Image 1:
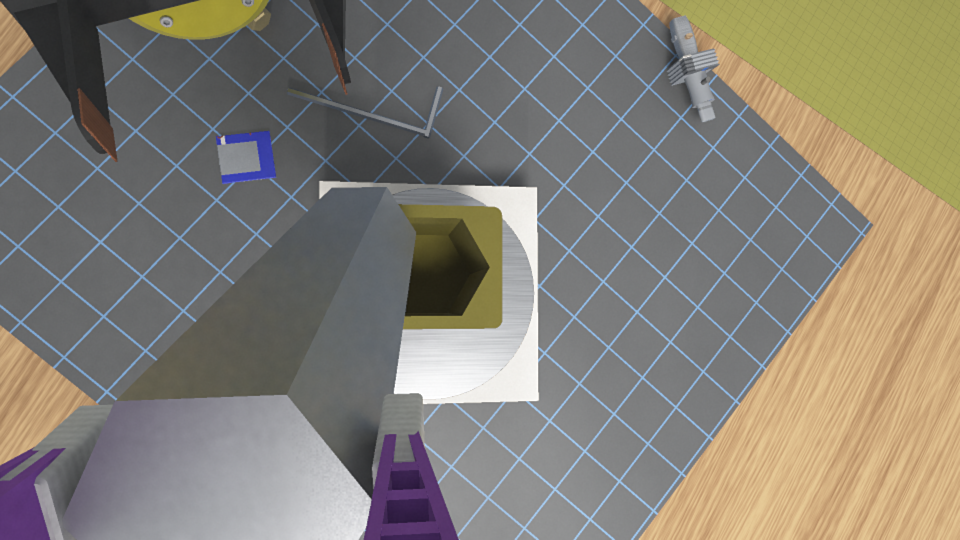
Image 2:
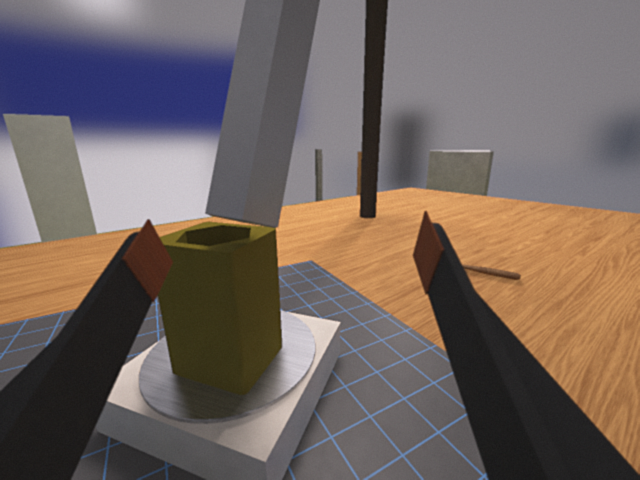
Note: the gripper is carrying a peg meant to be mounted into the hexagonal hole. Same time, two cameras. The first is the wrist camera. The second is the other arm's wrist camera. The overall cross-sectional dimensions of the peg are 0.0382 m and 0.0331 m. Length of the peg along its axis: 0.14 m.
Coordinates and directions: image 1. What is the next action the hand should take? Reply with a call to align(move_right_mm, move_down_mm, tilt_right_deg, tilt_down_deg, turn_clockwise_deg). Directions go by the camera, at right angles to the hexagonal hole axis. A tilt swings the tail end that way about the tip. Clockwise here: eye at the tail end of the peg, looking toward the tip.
align(26.4, 10.9, 4, -21, 2)
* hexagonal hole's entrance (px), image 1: (433, 266)
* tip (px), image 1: (362, 233)
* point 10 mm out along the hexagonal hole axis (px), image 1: (435, 265)
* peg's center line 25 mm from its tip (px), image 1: (352, 253)
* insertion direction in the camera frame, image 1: [-0.15, 0.05, 0.99]
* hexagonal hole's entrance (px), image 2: (216, 234)
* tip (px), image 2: (242, 221)
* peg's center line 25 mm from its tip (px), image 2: (252, 171)
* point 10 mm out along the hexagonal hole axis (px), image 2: (214, 217)
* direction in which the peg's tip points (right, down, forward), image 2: [-0.18, 0.98, -0.02]
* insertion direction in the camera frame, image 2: [0.01, 0.95, 0.30]
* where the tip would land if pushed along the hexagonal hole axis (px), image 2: (245, 244)
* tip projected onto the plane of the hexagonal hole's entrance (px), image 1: (364, 237)
